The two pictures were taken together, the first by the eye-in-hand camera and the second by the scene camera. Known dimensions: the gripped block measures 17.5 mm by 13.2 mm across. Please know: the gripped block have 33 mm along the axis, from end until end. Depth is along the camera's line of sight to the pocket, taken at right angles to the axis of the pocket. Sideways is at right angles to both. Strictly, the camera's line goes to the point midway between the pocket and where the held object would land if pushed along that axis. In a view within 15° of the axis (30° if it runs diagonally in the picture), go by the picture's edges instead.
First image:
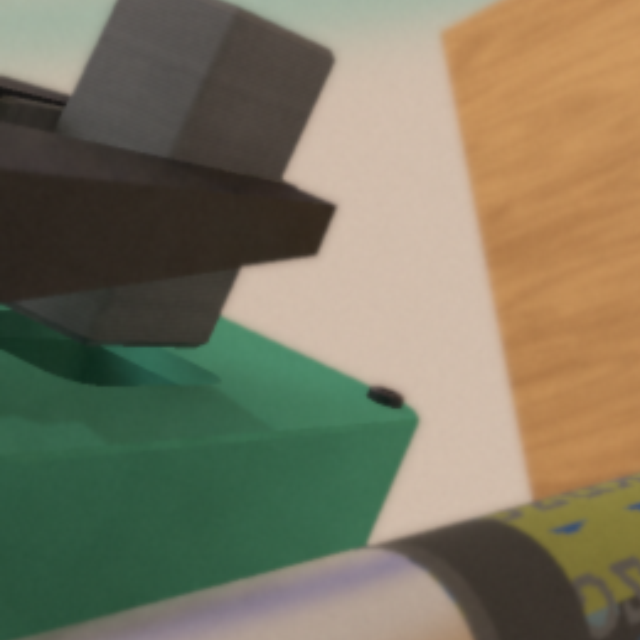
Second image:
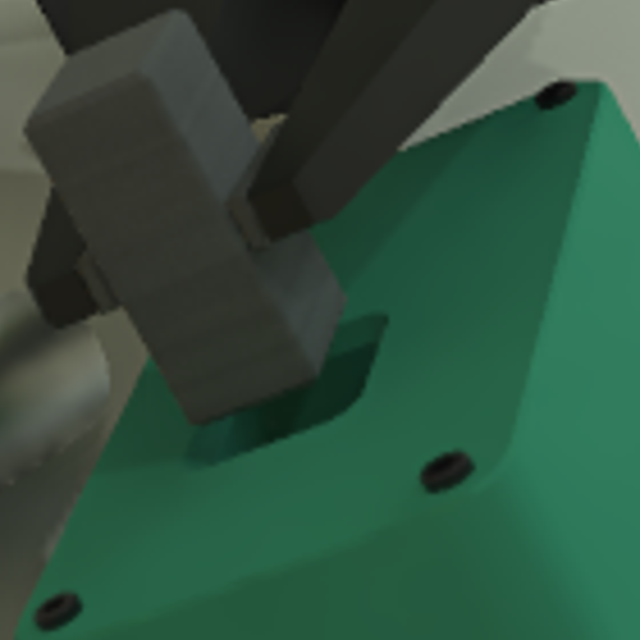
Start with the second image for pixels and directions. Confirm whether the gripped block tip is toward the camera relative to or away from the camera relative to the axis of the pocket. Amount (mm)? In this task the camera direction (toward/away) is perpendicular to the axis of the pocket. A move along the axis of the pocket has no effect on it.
Away, 0.1 mm
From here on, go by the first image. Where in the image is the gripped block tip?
(96, 323)
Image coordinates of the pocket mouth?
(86, 347)
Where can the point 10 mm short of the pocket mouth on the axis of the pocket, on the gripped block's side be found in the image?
(132, 249)
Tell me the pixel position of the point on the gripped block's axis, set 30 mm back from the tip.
(230, 36)
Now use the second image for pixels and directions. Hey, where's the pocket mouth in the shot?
(285, 390)
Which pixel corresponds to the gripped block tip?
(273, 368)
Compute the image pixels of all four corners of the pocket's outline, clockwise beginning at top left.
(235, 373), (372, 320), (339, 409), (196, 463)
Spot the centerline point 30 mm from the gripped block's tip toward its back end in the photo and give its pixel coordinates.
(116, 89)
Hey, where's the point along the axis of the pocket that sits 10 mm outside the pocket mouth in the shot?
(233, 298)
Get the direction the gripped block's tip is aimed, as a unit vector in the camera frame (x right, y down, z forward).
[0.50, 0.85, 0.14]
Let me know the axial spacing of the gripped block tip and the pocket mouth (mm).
2.4 mm
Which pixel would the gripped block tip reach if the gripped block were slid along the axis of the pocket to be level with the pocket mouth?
(285, 389)
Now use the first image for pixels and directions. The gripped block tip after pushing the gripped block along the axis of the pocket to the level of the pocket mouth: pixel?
(85, 347)
